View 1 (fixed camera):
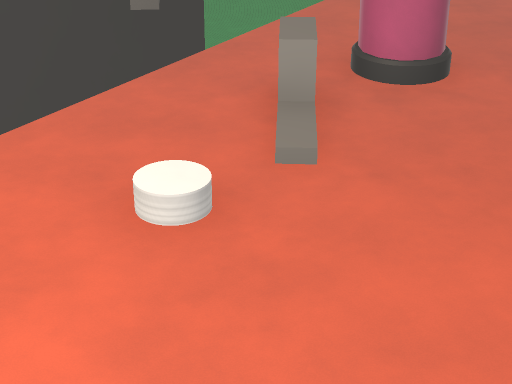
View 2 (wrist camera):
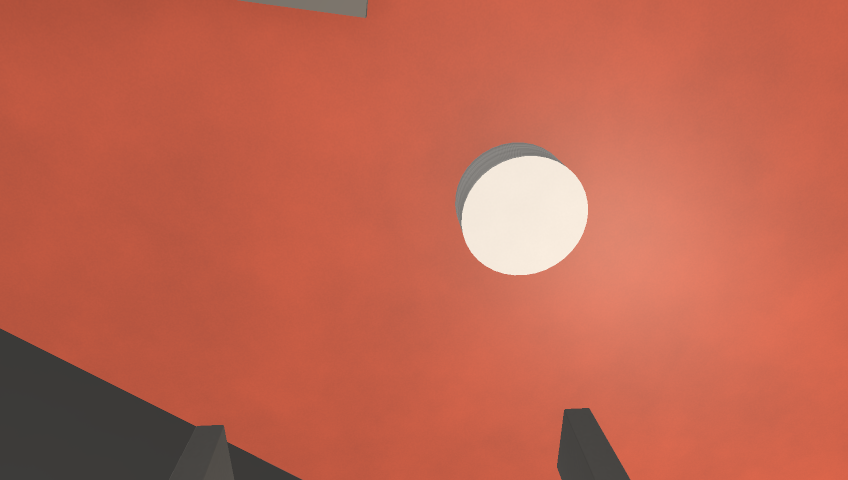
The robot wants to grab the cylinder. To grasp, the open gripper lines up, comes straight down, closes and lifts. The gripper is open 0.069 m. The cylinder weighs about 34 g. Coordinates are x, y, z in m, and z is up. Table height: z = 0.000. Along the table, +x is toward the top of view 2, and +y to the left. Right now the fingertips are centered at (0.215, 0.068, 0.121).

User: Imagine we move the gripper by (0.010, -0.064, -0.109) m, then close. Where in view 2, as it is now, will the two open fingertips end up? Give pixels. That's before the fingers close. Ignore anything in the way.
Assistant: (467, 214) and (640, 210)

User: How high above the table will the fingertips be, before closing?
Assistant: 0.012 m

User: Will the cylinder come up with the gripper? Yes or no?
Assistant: No

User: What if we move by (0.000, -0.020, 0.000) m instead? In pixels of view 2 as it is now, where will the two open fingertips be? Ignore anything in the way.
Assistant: (329, 450) and (653, 434)
